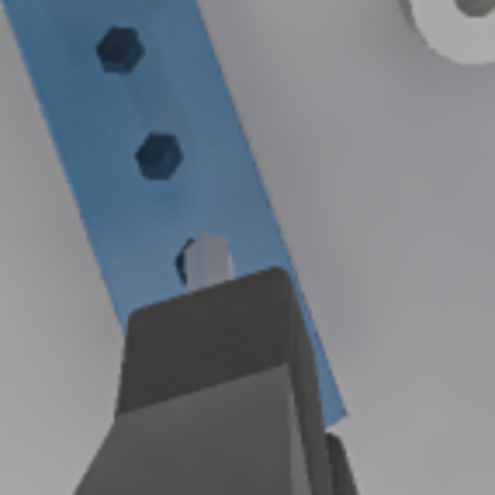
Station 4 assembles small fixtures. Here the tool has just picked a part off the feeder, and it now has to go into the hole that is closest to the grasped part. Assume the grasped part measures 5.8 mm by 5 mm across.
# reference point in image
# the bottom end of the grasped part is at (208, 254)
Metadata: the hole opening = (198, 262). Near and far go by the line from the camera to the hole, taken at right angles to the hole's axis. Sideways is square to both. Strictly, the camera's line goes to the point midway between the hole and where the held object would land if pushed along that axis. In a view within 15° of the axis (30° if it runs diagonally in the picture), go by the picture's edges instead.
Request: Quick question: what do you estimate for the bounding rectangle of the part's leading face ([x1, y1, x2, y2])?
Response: [184, 231, 231, 277]
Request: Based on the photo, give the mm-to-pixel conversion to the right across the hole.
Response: 8.4
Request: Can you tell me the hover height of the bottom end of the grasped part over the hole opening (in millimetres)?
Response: 8
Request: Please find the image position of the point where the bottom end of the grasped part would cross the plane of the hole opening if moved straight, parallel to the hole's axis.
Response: (190, 226)
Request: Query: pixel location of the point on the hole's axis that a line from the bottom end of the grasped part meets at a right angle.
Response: (216, 293)
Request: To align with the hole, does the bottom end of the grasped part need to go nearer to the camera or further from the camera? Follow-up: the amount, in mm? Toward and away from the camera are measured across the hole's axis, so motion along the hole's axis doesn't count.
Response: 4 mm further
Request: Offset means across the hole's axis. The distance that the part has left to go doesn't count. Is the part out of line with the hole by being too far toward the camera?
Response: Yes
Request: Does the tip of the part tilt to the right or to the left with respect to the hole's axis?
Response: right
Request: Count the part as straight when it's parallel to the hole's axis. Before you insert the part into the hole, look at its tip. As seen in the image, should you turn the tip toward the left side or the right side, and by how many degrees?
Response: The left side, 12 degrees
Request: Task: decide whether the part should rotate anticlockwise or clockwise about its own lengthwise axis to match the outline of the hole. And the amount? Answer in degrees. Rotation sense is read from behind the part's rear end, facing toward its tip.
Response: 3° anticlockwise
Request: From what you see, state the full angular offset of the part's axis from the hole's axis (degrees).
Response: 12
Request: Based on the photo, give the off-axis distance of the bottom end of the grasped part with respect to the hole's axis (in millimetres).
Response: 5
